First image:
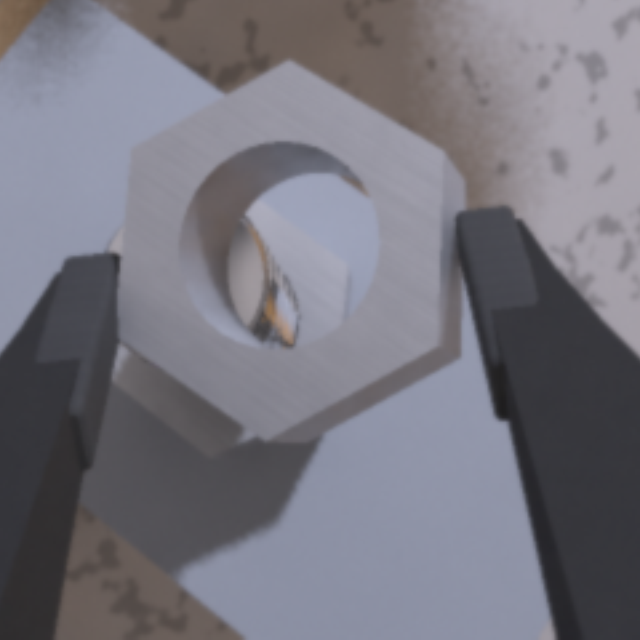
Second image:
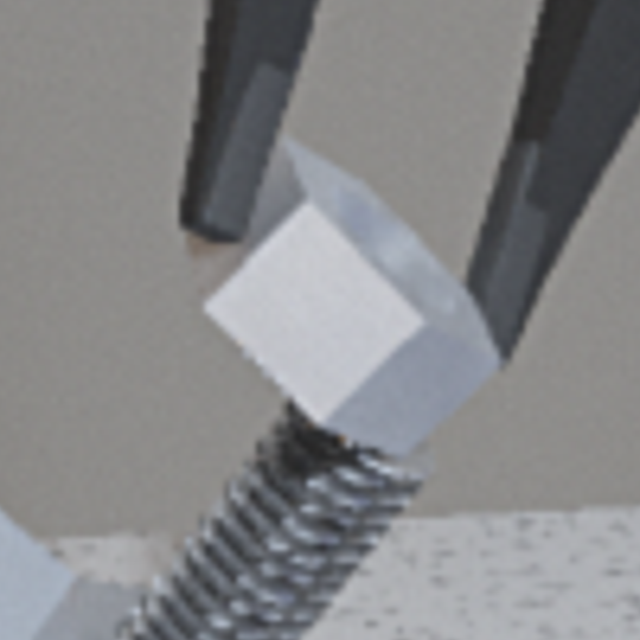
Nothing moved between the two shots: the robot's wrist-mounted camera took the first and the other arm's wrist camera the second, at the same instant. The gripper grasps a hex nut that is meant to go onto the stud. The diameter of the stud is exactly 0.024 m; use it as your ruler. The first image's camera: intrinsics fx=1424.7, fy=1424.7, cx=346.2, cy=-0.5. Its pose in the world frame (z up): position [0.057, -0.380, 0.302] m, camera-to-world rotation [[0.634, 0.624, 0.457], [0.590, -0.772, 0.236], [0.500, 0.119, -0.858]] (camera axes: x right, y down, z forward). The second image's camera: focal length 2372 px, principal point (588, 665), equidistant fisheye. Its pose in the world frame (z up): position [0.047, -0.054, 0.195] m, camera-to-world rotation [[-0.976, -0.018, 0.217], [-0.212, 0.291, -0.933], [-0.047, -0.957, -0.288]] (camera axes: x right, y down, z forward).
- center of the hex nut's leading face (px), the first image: (316, 264)
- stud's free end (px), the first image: (182, 278)
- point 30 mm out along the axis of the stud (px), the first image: (143, 243)
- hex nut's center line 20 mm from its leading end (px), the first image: (278, 243)
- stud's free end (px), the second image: (373, 419)
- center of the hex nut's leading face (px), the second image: (291, 348)
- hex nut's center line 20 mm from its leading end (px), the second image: (390, 250)
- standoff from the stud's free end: 4.5 mm
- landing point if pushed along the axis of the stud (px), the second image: (273, 372)
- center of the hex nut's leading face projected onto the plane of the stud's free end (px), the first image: (318, 269)

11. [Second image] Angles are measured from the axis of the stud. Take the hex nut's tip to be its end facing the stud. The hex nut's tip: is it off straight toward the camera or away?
Toward, by 5°.

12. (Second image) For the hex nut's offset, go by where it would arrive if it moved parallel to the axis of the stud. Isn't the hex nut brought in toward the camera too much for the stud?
Yes

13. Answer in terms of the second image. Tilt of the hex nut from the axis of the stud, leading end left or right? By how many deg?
left, 8°

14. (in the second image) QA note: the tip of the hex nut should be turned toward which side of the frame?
Right

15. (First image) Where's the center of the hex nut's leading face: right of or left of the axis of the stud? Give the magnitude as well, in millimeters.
right, 18.2 mm

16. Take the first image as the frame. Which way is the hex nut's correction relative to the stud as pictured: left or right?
Left
